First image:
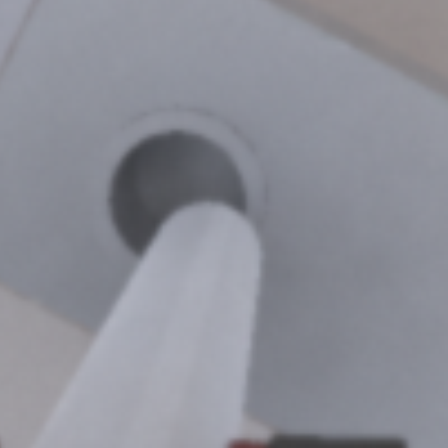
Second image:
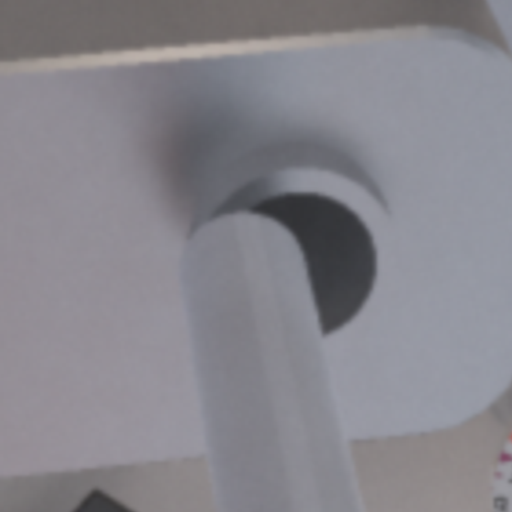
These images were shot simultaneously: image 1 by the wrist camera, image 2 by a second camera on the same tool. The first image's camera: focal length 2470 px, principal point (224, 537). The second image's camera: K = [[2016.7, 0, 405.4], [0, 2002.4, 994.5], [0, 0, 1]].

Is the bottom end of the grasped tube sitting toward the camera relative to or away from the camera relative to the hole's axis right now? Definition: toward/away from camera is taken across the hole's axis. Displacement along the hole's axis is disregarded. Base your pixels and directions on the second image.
Toward
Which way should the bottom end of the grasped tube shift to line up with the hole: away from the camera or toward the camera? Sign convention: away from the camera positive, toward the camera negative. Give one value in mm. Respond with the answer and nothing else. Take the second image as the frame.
3.6
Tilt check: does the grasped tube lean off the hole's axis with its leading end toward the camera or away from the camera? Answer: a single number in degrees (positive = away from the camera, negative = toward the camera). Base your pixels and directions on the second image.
-2
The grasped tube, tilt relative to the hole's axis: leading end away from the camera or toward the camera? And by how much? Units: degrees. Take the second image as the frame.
Toward, 2 degrees
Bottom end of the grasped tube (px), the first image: (207, 256)
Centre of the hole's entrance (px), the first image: (177, 200)
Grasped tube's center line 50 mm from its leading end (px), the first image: (184, 322)
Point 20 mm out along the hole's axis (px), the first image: (161, 223)
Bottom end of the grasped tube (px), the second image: (241, 272)
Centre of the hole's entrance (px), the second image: (298, 269)
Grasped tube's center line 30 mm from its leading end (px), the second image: (285, 490)
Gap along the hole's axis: 4.9 mm
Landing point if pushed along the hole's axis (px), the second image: (235, 243)
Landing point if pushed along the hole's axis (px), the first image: (210, 250)
